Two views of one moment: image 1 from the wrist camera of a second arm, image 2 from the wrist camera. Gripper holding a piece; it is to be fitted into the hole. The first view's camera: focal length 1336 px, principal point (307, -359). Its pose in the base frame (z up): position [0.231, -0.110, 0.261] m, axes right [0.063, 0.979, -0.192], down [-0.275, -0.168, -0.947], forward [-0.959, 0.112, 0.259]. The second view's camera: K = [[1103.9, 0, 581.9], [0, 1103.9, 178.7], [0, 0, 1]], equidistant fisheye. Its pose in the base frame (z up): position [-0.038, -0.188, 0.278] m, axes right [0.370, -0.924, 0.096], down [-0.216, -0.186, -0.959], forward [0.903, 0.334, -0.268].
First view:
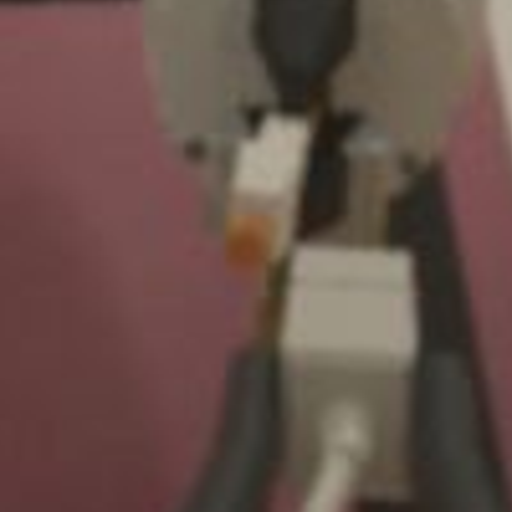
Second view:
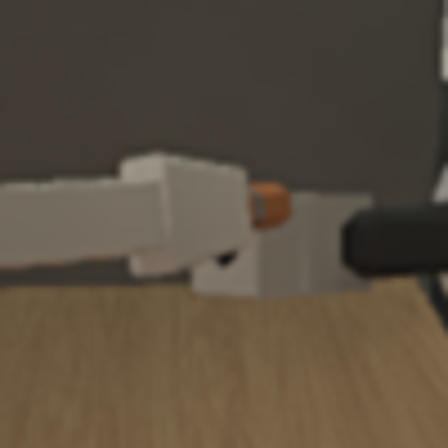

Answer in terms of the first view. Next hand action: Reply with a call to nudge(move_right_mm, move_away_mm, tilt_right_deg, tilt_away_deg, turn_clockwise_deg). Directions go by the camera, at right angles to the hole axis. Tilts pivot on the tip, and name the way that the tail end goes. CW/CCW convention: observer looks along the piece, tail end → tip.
nudge(12.8, 3.8, -3, -3, 5)
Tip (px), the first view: (243, 251)
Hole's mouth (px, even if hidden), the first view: (350, 310)
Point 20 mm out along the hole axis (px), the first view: (352, 237)
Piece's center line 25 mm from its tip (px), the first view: (269, 185)
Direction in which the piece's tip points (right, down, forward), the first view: [-0.09, -0.10, -0.99]
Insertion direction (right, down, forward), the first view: [-0.05, -0.03, -1.00]
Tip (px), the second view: (278, 205)
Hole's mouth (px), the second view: (222, 244)
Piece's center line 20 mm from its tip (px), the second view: (147, 216)
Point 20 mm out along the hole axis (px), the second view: (100, 247)
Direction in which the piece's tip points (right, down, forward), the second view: [0.52, -0.04, 0.86]
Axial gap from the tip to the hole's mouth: 0.21 cm
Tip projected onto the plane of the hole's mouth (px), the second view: (290, 205)
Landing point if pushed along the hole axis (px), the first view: (242, 259)
